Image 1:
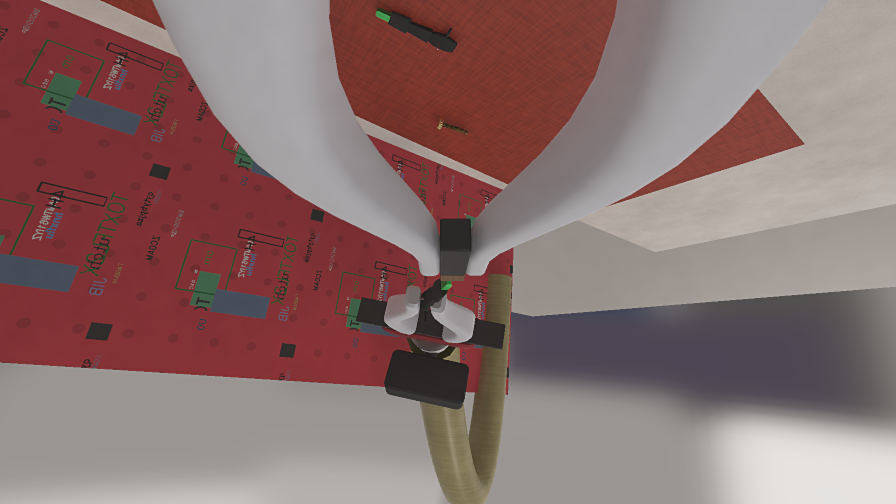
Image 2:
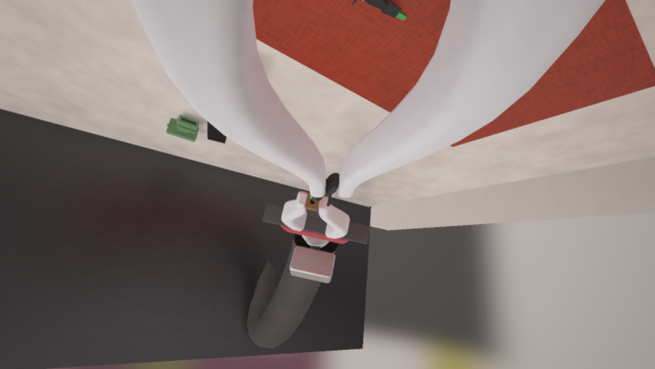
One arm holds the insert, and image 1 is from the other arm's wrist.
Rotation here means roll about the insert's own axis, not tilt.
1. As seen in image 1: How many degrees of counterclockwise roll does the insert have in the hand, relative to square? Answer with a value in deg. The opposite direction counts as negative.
9
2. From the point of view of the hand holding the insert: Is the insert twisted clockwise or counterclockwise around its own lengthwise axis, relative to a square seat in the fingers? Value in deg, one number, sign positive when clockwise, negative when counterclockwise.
9
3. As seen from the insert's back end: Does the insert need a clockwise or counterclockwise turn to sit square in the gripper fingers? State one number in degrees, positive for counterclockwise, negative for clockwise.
9
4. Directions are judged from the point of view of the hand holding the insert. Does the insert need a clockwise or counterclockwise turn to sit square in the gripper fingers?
Counterclockwise
